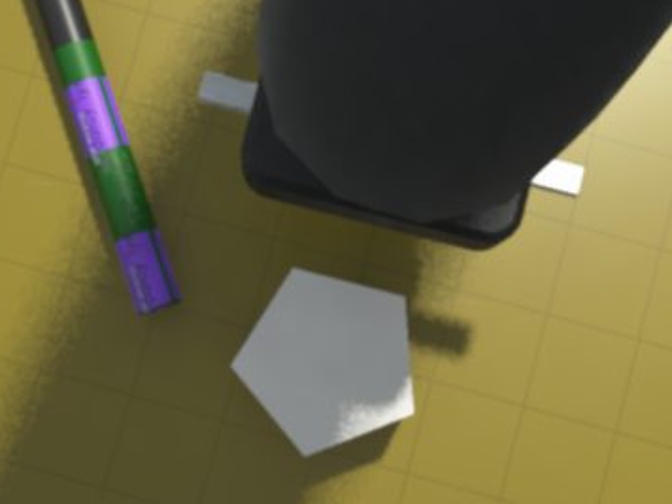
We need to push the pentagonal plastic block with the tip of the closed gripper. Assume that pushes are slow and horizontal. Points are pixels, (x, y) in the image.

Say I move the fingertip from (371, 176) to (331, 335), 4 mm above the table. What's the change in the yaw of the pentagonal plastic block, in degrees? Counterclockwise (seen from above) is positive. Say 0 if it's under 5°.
0
